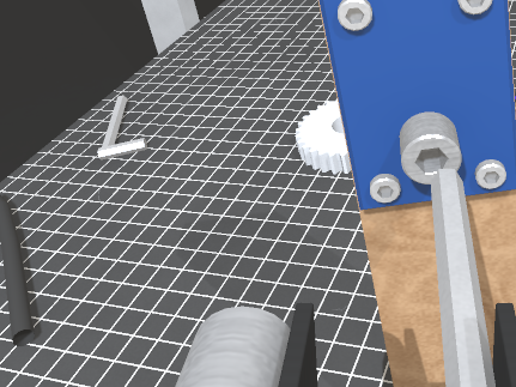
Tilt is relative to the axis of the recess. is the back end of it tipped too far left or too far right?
left
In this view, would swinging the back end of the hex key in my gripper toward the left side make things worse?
Yes
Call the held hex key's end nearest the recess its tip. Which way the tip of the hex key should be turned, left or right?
It should be turned to the left.
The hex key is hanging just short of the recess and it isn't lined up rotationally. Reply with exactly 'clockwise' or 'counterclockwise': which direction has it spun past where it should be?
clockwise
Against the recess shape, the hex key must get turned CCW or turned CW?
CCW
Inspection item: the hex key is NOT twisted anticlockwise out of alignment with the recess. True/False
True
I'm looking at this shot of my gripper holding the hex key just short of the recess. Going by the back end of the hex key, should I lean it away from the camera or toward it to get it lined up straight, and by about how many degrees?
Away from the camera, 7°
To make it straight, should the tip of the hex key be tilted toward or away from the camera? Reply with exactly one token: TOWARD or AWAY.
TOWARD
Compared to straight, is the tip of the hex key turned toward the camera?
No
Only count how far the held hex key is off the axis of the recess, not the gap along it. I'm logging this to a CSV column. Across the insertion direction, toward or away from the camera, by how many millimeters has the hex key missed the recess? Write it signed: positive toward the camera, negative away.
-2.0
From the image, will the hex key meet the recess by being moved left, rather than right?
Yes
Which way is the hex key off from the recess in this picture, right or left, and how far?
Right, 1.9 mm
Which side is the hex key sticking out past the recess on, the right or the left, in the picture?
right
